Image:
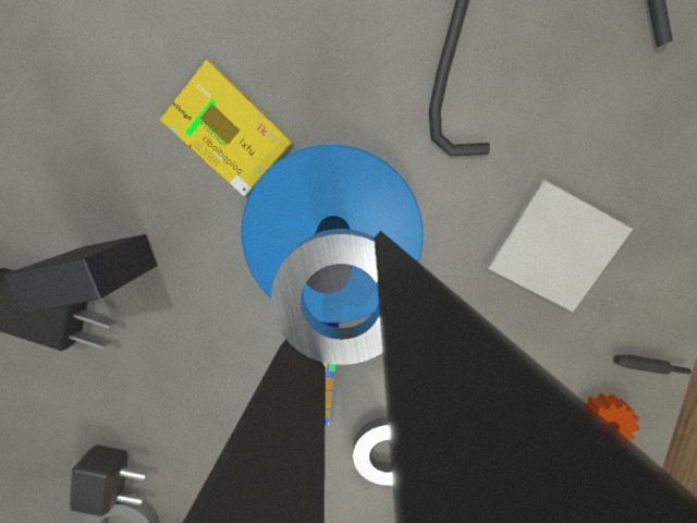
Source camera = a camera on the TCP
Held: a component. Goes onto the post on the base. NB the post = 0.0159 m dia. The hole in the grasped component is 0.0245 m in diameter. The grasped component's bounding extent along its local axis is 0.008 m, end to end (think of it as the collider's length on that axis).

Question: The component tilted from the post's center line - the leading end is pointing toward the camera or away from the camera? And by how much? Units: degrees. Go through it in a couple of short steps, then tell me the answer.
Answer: If it were straight, the component would be seen about 21° from end-on
It's seen about 21° from end-on
Its back end leans 21 - 21 = 0°
Answer: 0°
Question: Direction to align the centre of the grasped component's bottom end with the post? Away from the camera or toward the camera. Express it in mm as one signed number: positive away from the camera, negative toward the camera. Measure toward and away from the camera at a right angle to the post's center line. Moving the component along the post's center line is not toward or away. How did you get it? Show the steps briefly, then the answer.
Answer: Leading end at (341, 293), post at (326, 270)
Gap along the axis ≈ 1.1 mm
Pushed straight on, it lands at (341, 291)
Its miss has a component of 19.7 px away from the camera
Scale that way ≈ 2.96 px/mm
Offset = 19.7 / 2.96 = 6.7 mm
Answer: -6.7
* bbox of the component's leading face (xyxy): [276, 228, 407, 351]
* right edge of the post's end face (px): (351, 273)
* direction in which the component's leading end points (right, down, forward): [0.00, -0.28, 0.96]
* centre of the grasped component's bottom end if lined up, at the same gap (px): (326, 271)
